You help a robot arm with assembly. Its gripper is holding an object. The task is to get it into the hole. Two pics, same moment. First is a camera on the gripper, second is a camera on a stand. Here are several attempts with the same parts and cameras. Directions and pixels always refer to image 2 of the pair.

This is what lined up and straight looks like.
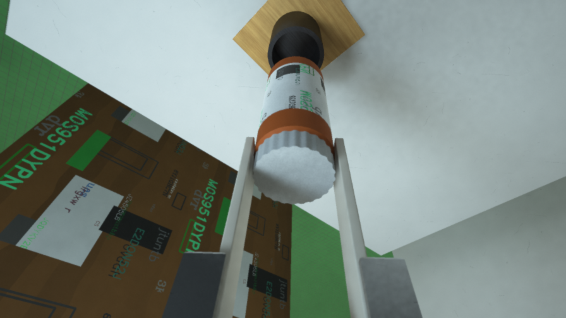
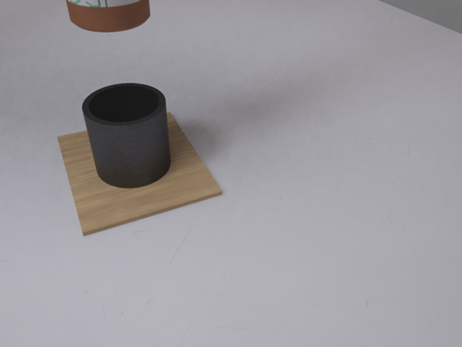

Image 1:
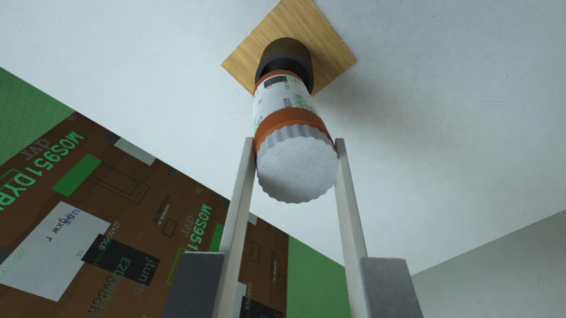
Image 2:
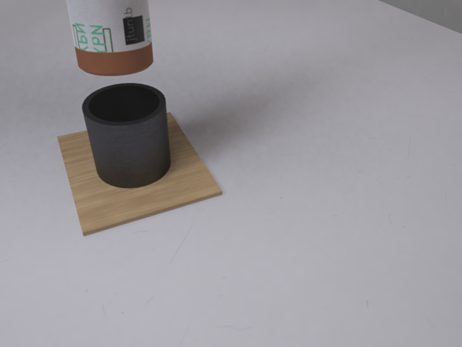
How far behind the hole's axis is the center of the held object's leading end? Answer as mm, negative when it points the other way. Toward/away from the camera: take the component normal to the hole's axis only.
-2
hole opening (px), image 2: [124, 102]
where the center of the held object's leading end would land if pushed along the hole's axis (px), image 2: [123, 104]
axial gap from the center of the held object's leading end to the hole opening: 27 mm
